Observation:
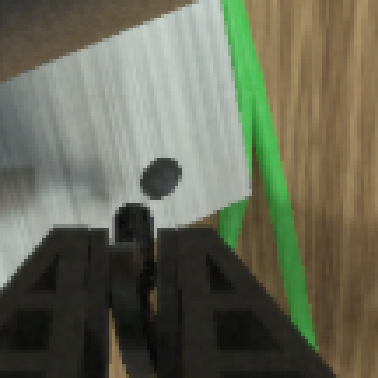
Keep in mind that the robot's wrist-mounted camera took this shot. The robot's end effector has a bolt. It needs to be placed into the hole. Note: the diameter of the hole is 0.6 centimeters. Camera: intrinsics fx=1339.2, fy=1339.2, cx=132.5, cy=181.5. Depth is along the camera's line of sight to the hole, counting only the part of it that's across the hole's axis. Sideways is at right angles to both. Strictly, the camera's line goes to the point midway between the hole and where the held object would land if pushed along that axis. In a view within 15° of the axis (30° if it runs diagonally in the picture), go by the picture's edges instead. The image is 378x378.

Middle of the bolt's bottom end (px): (133, 218)
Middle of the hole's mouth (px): (161, 178)
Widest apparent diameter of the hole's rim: 47 px
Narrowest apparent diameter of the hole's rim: 36 px
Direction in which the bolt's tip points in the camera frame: [0.00, -0.48, 0.88]
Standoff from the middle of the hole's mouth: 4.7 mm
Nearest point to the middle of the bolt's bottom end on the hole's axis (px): (179, 194)
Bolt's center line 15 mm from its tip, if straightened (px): (195, 277)
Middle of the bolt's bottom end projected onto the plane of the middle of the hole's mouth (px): (116, 202)
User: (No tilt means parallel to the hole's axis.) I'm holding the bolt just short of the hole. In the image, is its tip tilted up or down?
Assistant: Up
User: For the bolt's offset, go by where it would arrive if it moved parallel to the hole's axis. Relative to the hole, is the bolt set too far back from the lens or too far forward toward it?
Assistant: Too far forward toward the lens, 2.7 mm.
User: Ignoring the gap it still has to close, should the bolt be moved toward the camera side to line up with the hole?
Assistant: No
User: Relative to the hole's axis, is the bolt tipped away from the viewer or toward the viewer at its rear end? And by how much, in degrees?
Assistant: 19 degrees toward
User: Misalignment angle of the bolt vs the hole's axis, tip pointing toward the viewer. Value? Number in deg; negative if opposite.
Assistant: -19
